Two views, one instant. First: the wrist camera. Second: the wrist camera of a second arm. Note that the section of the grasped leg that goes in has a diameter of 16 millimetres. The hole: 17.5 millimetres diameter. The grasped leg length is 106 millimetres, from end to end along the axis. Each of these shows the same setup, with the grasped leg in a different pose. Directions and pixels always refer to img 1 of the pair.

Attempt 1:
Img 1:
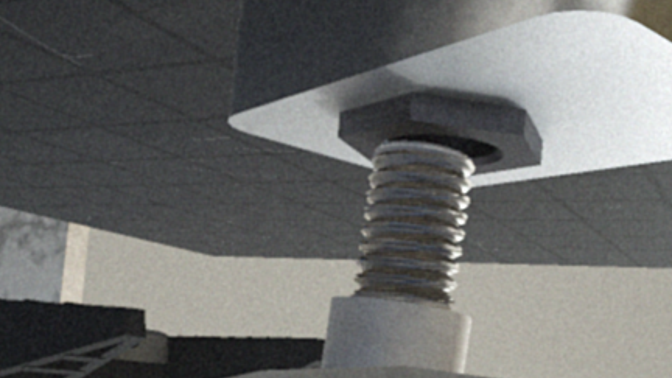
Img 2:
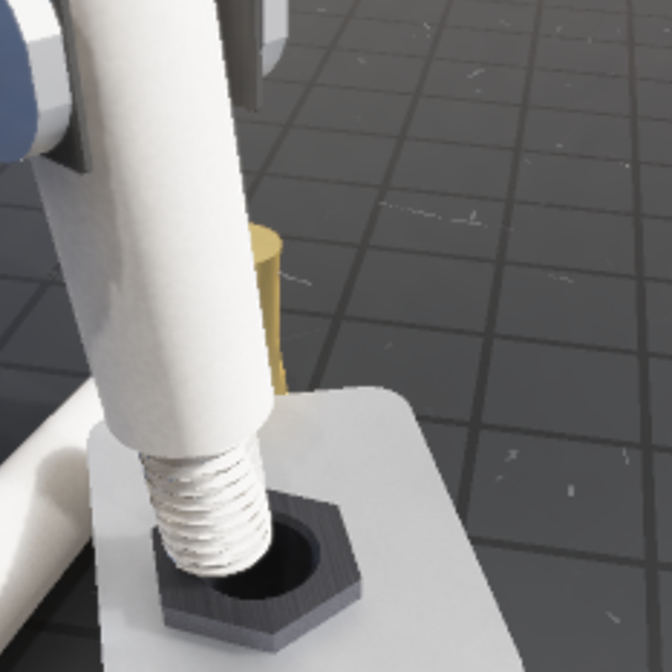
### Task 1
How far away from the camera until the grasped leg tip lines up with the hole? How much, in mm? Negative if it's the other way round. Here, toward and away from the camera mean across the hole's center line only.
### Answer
4
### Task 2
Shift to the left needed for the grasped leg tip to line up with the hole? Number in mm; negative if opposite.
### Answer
-3
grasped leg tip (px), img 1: (424, 156)

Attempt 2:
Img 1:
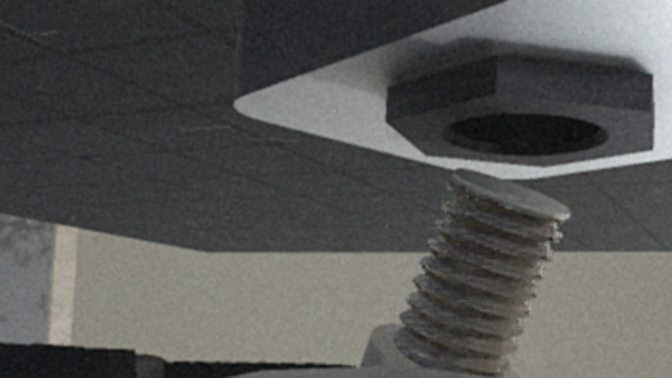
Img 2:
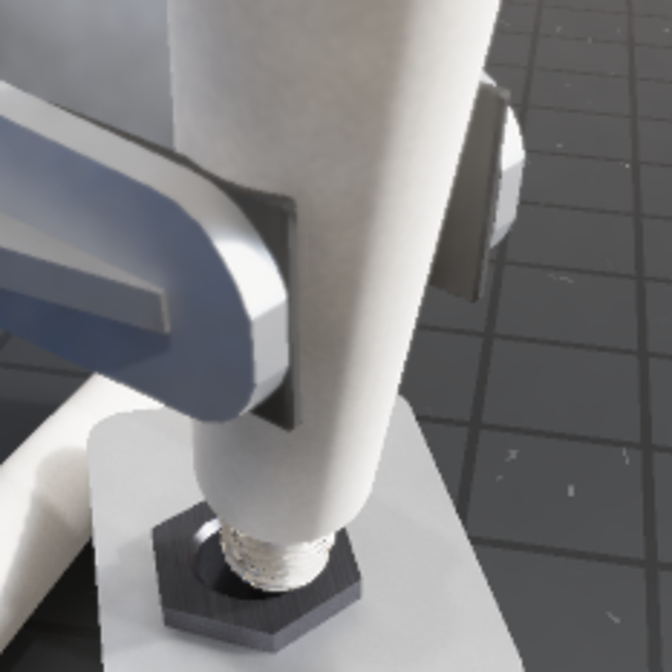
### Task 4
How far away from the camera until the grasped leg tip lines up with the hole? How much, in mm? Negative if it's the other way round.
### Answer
-5
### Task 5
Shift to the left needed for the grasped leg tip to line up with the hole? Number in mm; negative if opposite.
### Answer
-1
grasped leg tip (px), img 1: (512, 188)

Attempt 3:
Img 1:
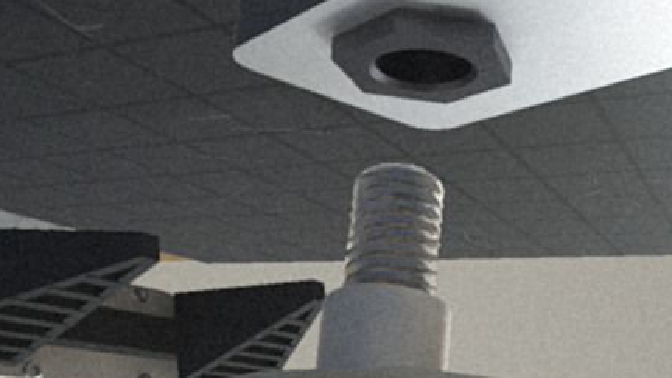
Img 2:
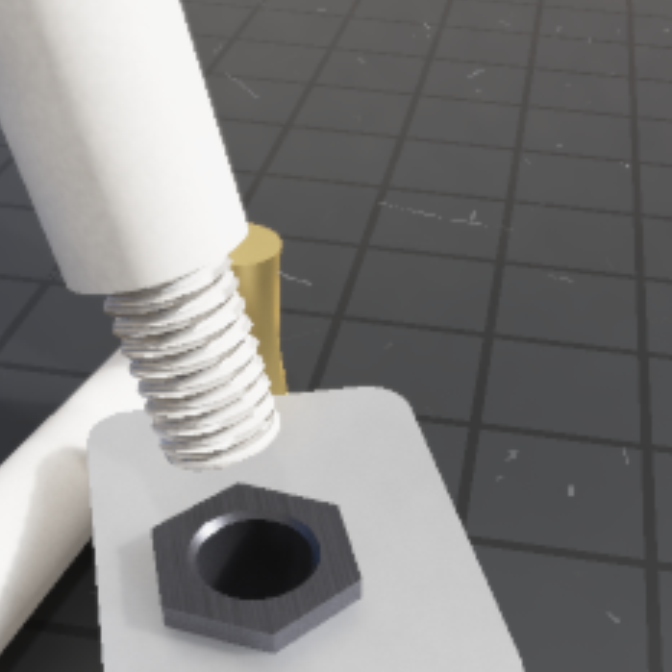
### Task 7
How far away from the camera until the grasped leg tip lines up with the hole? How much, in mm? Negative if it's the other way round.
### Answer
1
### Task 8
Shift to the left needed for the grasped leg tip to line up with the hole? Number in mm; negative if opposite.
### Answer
-3
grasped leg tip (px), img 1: (399, 185)

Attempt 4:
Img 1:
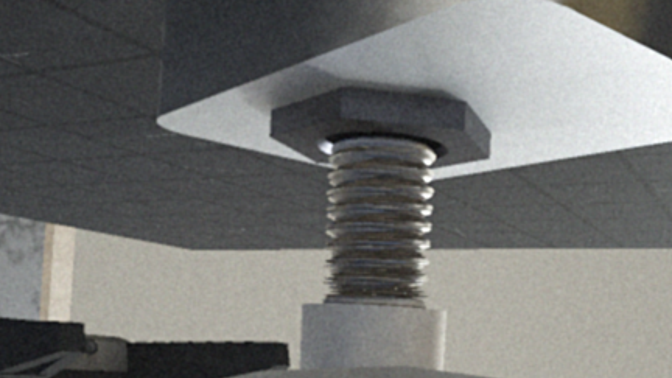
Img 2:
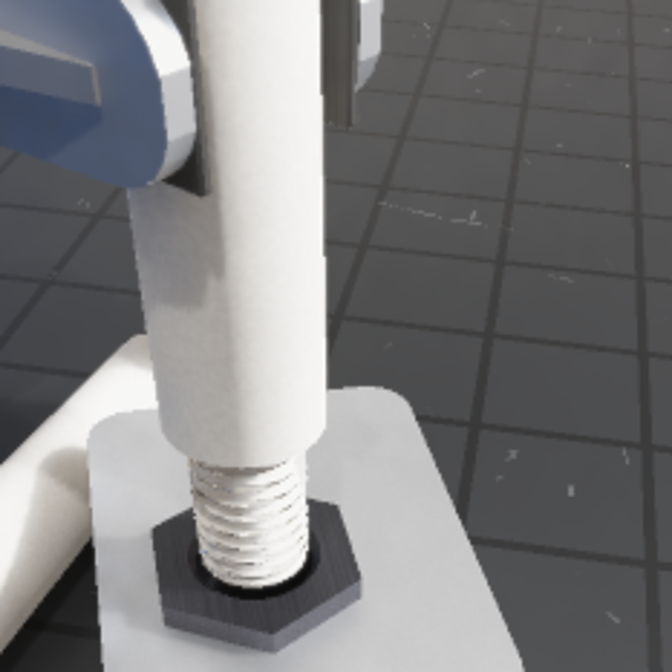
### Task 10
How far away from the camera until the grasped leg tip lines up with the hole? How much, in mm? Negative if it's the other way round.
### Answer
0
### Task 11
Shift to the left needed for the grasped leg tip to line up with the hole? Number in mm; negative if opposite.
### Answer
0
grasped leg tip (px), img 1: (382, 149)
